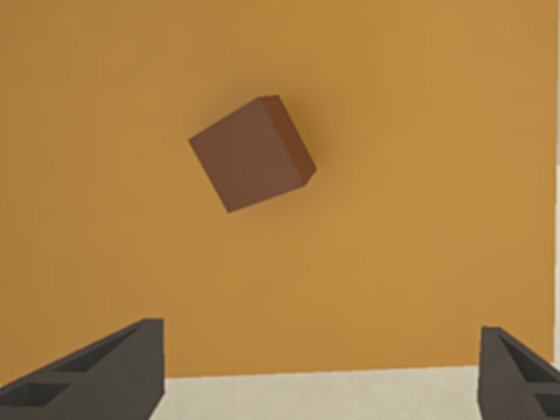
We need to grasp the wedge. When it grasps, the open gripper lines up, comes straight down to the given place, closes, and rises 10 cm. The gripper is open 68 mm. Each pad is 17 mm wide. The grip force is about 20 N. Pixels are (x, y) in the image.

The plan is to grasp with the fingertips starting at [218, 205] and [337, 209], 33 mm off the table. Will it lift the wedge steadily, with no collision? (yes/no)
no
